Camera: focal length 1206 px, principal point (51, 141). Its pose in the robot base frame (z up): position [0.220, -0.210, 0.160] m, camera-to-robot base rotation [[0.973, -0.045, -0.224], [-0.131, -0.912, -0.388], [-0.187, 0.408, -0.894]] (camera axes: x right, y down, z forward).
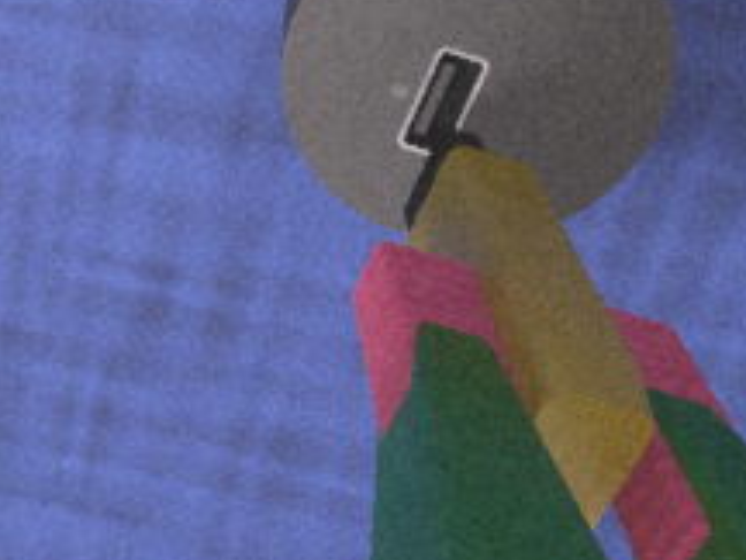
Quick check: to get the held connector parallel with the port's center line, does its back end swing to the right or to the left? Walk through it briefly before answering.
Tip at (440, 173)
30 mm back along its center line: (496, 319)
If it were straight, that would be at (472, 311)
The difference has a component of 21.4 px to the right
At about 11.18 px/mm, that's 21.4 / 11.18 = 1.9 mm
Its back end leans asin(1.9 / 30) = 4° that way, so its tip points to the left
So: left
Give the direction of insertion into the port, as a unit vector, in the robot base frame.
[0.00, 0.00, -1.00]
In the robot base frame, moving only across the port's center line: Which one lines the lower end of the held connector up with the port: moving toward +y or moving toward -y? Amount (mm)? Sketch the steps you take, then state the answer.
Move to the right ≈ 2.2 mm, along [0.98, 0.21, 0.00]
Move away from the viewer ≈ -4.5 mm, along [0.21, -0.98, 0.00]
y: 2.2 × 0.21 + -4.5 × -0.98 = 4.9 mm
So: +y, 4.9 mm
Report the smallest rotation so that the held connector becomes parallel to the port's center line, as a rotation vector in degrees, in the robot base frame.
[-2, -4, 0]
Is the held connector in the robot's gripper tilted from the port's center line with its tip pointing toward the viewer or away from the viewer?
toward
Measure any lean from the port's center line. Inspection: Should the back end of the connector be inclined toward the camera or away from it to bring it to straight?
The back end should be inclined 3° toward the camera.
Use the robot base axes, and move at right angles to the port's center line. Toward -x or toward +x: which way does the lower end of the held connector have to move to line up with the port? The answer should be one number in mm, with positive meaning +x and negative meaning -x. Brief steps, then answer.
Move to the right ≈ 2.2 mm, along [0.98, 0.21, 0.00]
Move away from the viewer ≈ -4.5 mm, along [0.21, -0.98, 0.00]
x: 2.2 × 0.98 + -4.5 × 0.21 = 1.2 mm
So: +1.2
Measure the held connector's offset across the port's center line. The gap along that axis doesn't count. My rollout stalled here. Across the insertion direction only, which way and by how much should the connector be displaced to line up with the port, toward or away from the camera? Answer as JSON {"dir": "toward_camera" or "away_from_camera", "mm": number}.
{"dir": "toward_camera", "mm": 4.5}
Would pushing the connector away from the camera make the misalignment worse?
Yes
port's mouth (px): (442, 103)
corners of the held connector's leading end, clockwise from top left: (442, 123), (480, 135), (437, 222), (401, 211)
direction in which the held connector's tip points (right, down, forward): [0.11, -0.43, 0.90]
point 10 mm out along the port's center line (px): (451, 137)
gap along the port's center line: 9.5 mm
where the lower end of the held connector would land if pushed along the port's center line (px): (432, 140)
